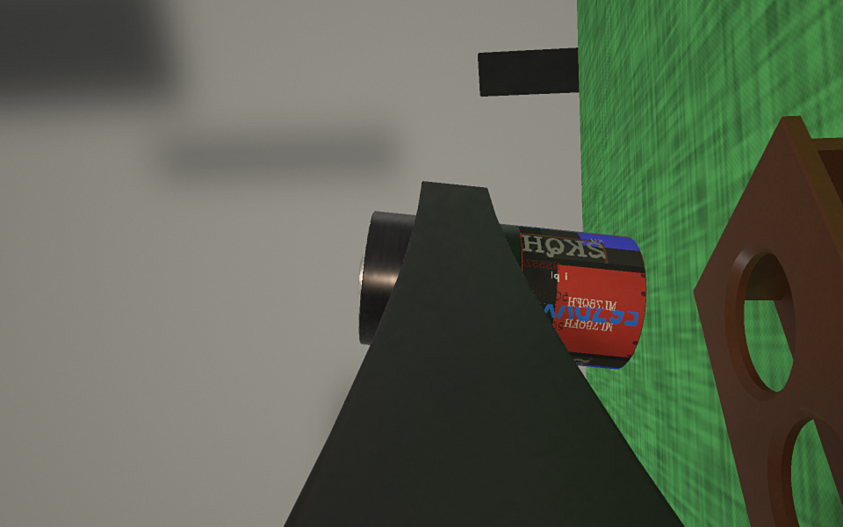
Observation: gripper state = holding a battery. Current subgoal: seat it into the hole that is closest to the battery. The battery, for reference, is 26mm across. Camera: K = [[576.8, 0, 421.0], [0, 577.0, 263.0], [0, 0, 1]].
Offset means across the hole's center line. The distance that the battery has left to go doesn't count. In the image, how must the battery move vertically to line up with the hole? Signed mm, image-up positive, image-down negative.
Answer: -3.6 mm
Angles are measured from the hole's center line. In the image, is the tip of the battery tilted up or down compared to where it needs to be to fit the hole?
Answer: down
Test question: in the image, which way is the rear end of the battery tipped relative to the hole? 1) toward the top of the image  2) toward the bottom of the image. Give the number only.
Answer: 1
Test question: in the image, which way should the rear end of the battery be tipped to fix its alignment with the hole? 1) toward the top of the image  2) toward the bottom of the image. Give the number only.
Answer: 2
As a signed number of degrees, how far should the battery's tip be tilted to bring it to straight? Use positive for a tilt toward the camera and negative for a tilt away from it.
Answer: +8°
